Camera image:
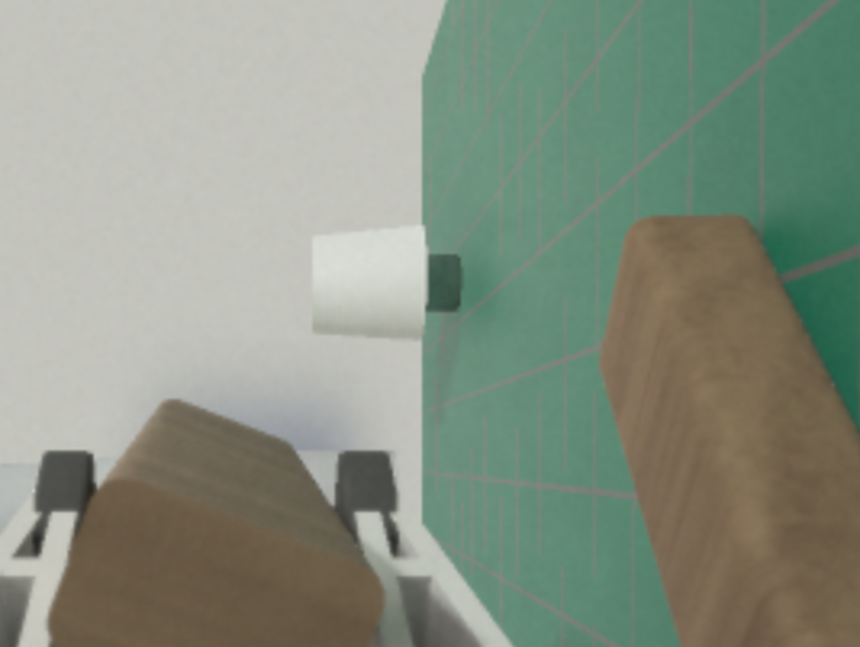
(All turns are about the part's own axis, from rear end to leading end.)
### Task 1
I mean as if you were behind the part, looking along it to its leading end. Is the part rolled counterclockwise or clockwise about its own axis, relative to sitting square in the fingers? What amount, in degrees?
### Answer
21° clockwise
